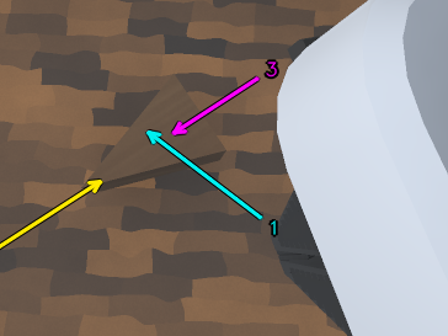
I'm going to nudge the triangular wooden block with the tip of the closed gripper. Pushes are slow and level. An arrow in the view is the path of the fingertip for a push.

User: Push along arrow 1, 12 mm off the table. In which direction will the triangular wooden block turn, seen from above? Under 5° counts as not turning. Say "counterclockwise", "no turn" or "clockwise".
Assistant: counterclockwise
